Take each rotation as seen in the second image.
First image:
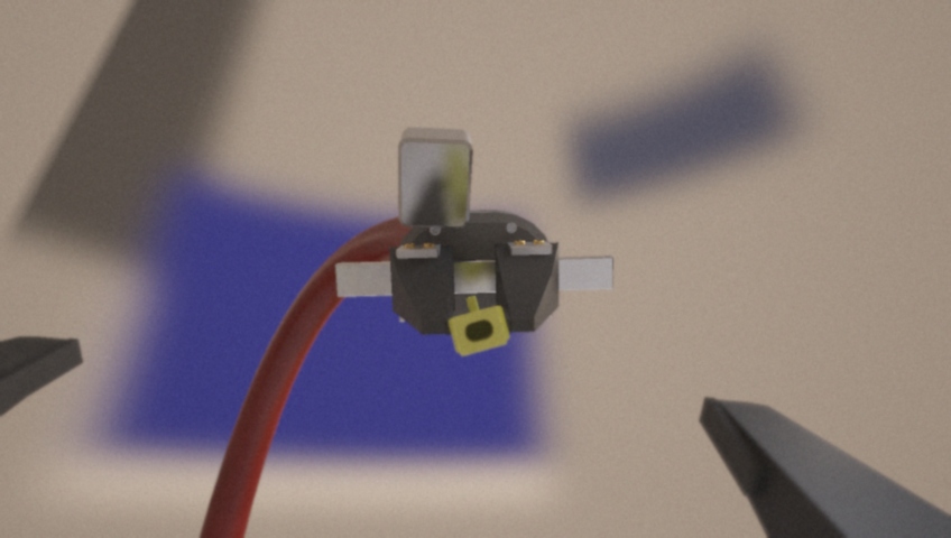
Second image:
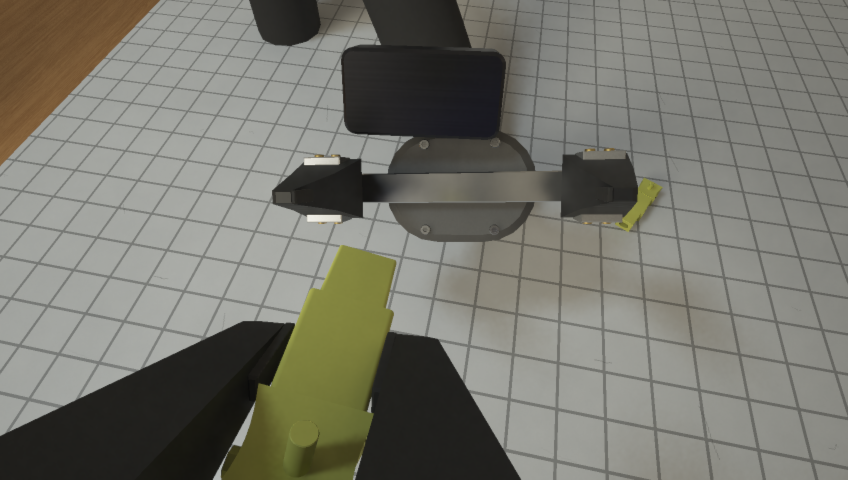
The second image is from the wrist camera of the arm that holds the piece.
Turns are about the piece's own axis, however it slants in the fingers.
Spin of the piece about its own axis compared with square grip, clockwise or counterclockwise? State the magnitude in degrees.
clockwise, 14°

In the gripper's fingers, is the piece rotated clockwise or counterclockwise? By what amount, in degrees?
clockwise, 14°
